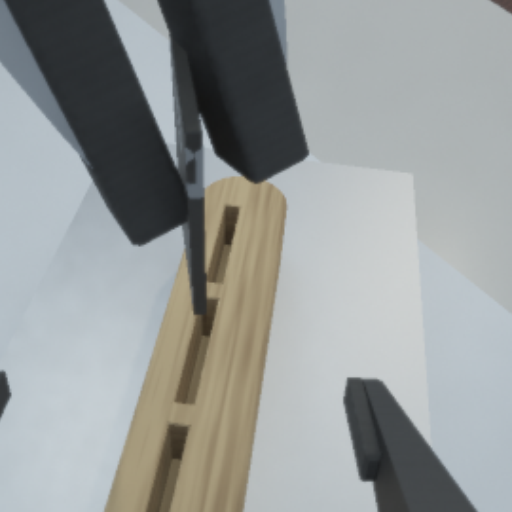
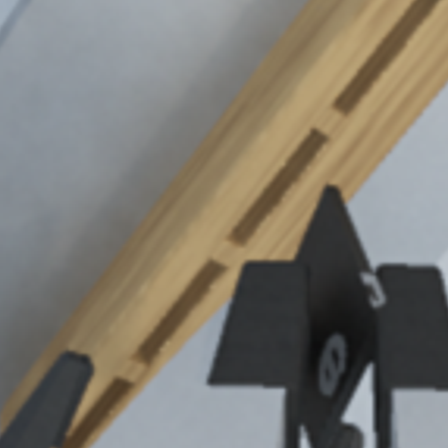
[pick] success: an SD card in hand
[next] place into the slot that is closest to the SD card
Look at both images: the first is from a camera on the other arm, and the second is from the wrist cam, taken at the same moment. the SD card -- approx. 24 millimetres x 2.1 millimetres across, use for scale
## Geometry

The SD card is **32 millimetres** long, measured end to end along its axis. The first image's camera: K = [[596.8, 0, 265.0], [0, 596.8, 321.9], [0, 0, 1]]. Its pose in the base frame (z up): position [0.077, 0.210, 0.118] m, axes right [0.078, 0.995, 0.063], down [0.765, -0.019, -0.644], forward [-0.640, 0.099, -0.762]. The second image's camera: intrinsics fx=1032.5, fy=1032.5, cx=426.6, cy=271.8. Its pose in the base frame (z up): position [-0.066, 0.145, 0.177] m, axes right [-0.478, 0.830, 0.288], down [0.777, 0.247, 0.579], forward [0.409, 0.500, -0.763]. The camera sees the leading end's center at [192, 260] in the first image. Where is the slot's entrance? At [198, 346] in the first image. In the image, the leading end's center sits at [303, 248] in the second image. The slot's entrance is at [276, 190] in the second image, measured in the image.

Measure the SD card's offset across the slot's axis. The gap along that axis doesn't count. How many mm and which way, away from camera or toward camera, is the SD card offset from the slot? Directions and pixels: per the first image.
2.0 mm away from the camera.
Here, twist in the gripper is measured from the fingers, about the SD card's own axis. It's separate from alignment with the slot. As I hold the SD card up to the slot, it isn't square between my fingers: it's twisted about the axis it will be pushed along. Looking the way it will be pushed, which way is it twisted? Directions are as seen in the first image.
Clockwise
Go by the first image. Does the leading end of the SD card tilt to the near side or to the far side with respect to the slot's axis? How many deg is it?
Far side, 1°
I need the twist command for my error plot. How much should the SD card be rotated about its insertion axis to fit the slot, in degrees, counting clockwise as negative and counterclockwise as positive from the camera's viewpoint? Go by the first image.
-17°
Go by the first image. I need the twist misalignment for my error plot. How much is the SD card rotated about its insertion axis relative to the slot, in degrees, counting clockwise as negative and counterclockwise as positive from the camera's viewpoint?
17°
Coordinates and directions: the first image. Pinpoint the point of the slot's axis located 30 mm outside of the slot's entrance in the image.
[193, 225]
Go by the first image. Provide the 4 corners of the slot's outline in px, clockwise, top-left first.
[201, 296], [218, 298], [194, 404], [174, 401]
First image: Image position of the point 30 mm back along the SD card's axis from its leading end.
[185, 92]
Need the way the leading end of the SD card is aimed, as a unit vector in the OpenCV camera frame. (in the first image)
[-0.06, 0.64, 0.77]
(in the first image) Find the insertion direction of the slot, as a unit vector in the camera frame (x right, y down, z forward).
[-0.06, 0.64, 0.76]
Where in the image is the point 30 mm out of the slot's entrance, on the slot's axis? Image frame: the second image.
[312, 295]
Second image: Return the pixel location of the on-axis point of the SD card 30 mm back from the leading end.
[346, 379]
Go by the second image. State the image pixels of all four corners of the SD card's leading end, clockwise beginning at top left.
[325, 182], [338, 185], [283, 310], [271, 308]
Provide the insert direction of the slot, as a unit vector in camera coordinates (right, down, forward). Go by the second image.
[-0.29, -0.58, 0.76]
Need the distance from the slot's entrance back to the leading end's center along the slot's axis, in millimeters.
20.7 mm
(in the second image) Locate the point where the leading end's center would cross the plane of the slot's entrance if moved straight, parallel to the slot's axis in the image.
[279, 180]
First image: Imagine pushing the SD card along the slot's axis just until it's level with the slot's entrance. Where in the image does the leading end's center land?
[195, 338]
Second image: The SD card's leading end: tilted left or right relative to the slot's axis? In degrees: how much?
Right, 1°
